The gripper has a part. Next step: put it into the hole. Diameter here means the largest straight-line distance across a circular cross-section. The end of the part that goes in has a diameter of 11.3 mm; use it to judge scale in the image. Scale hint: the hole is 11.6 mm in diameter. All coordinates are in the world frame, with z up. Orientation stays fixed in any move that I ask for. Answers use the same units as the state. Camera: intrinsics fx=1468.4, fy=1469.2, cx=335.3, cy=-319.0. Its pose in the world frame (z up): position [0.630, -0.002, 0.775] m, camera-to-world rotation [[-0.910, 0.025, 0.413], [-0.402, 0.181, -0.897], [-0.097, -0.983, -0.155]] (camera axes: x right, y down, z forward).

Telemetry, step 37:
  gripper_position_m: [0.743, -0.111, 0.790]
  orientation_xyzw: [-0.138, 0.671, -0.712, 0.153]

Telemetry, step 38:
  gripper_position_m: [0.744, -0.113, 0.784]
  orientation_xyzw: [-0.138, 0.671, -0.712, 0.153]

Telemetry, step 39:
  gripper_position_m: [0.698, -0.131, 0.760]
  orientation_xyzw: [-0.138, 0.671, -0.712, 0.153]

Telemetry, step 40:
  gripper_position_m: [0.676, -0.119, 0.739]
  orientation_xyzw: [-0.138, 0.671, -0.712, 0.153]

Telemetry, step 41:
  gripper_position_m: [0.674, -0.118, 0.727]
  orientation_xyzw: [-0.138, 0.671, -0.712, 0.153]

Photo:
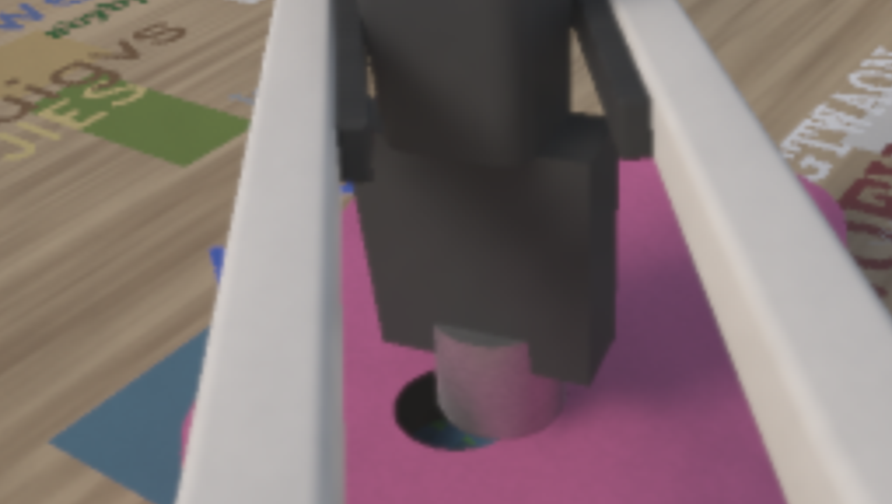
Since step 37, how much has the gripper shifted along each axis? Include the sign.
[-0.069, -0.007, -0.063]
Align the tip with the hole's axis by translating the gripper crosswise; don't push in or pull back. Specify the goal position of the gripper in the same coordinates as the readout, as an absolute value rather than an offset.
[0.677, -0.116, 0.727]
